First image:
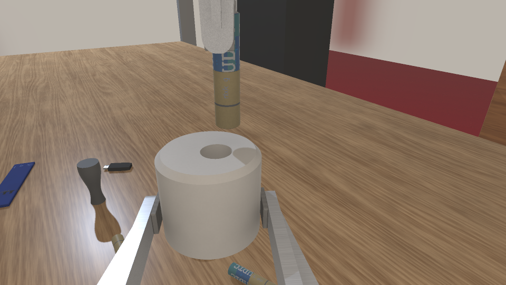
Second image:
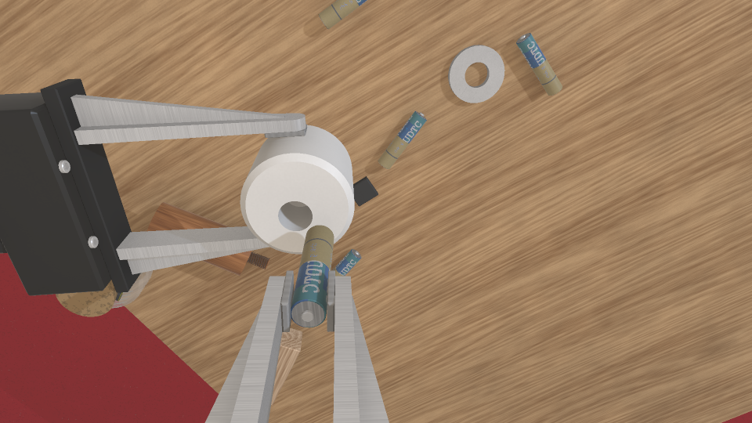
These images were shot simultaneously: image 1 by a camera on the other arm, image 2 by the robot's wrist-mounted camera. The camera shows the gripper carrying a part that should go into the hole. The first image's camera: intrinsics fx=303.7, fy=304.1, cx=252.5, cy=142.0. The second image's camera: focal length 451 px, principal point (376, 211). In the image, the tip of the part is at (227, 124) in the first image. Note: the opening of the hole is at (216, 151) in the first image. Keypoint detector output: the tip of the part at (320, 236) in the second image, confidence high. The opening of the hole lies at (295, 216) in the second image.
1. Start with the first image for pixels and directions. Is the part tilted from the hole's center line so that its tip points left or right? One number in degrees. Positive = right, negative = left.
0

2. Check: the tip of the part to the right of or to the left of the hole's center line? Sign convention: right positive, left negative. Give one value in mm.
+5.3

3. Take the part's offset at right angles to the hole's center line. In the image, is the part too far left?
No

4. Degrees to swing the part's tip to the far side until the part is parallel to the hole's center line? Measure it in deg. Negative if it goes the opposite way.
-2

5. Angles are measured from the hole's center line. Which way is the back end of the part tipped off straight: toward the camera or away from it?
The back end is tipped toward the camera.

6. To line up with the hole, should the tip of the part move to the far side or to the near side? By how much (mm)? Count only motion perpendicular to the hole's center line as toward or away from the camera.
Near side, 9.2 mm
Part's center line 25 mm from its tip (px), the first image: (226, 65)
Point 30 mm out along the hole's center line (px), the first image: (212, 78)
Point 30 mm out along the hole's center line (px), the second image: (287, 259)
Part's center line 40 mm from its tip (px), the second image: (309, 305)
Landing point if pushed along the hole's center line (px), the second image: (320, 226)
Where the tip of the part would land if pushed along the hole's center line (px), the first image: (228, 141)
